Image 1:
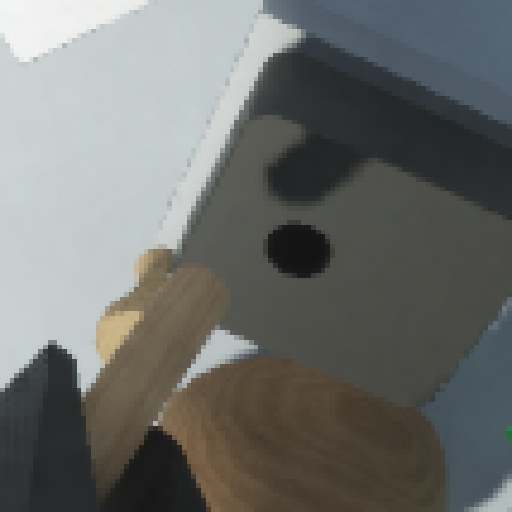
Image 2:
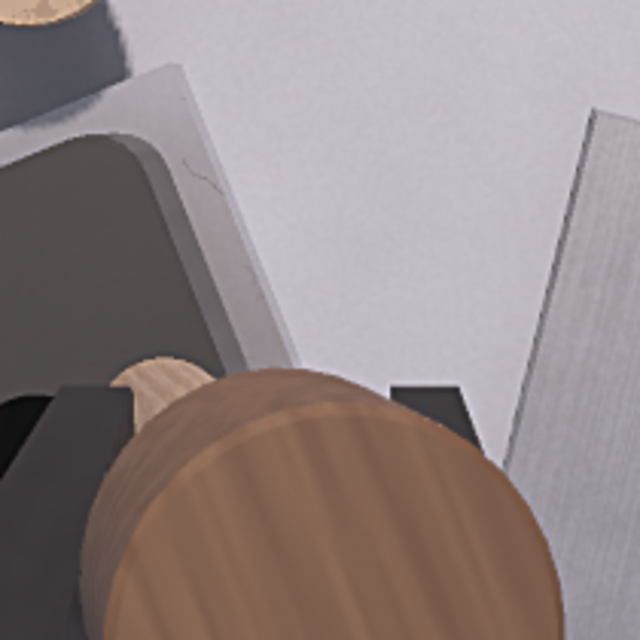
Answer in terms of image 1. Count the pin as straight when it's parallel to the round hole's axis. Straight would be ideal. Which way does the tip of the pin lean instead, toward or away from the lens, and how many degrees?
Away from the lens, 4.4°

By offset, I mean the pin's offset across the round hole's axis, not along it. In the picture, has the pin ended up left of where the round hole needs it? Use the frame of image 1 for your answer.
Yes

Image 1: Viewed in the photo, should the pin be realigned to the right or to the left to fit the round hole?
Right

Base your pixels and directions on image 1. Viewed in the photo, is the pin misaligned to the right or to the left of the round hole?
Left

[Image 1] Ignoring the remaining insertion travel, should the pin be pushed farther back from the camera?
Yes.

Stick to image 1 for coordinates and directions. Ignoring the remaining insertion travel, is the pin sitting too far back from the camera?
No.

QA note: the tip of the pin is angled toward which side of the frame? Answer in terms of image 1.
Right

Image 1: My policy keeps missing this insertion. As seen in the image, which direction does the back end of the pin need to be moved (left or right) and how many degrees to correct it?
Right, 10.0 degrees
